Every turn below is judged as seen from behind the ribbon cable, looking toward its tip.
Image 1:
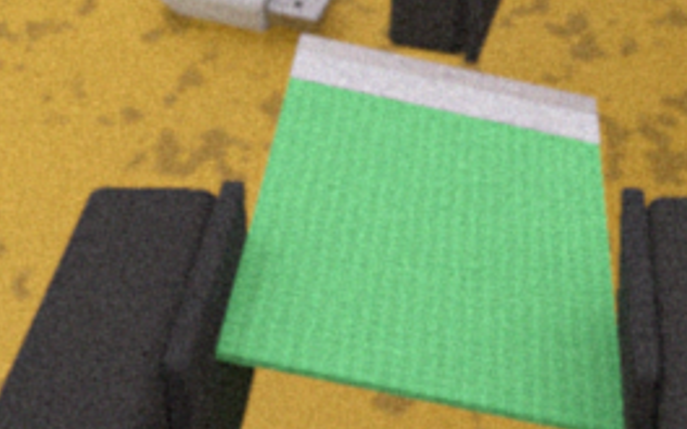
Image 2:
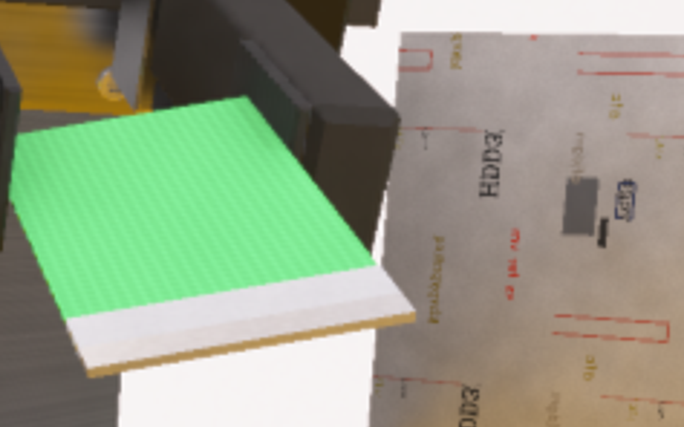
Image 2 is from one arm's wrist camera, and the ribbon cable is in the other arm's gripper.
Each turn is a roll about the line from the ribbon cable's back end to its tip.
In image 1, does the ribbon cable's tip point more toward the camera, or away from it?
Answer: away
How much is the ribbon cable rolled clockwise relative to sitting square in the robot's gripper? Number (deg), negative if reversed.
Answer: 13.1
